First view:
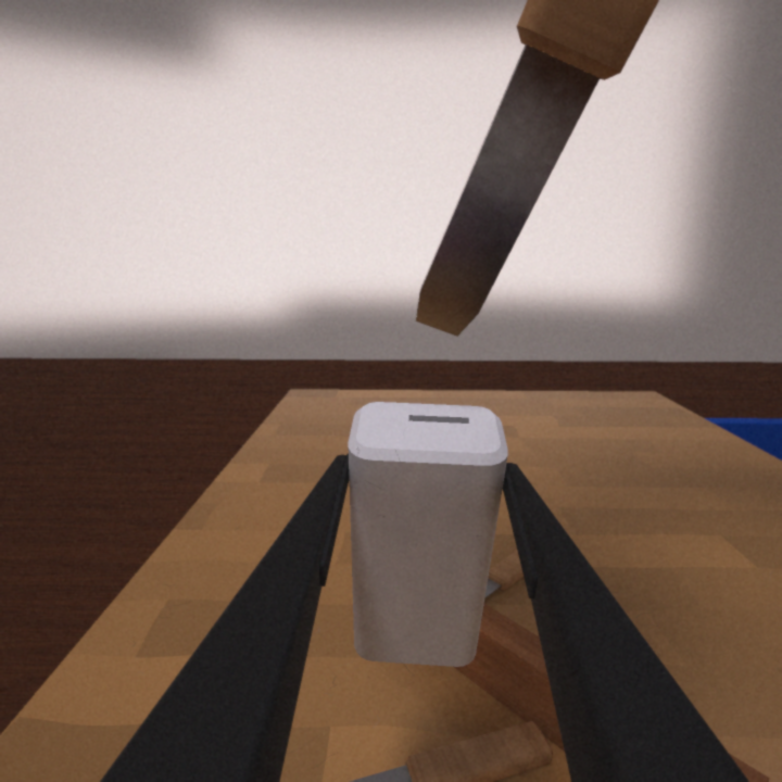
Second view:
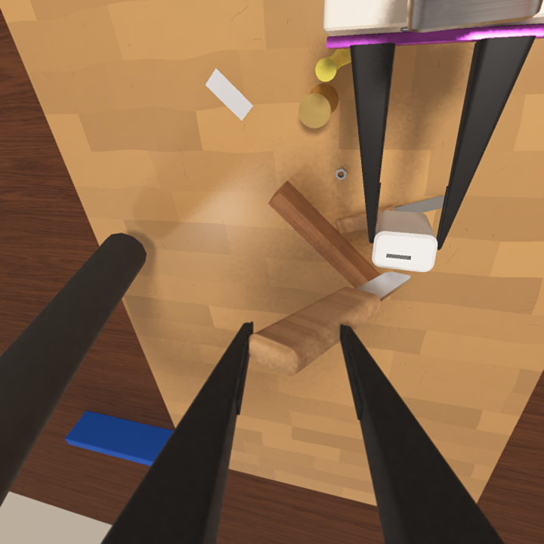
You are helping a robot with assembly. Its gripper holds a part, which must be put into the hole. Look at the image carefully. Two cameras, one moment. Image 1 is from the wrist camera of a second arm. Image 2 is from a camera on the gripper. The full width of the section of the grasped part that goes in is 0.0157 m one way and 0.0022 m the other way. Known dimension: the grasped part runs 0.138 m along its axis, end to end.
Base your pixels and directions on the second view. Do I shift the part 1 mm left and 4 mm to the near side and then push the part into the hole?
Not yet. Tilt the part's back end 19° right and 7° to the far side, pivoting on its tip. Then make that move, and guide it straight in.
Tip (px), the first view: [436, 328]
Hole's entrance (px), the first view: [438, 419]
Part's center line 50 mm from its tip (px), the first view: [533, 124]
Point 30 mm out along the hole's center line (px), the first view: [446, 316]
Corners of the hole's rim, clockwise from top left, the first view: [408, 414], [468, 417], [469, 423], [408, 420]
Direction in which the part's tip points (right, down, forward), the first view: [-0.34, 0.76, 0.55]
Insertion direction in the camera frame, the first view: [-0.02, 0.86, 0.50]
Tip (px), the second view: [401, 274]
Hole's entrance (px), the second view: [398, 256]
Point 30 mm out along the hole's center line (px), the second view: [398, 270]
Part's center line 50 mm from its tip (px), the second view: [370, 293]
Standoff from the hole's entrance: 25 mm
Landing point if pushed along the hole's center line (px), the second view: [400, 262]
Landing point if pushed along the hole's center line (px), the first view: [431, 411]
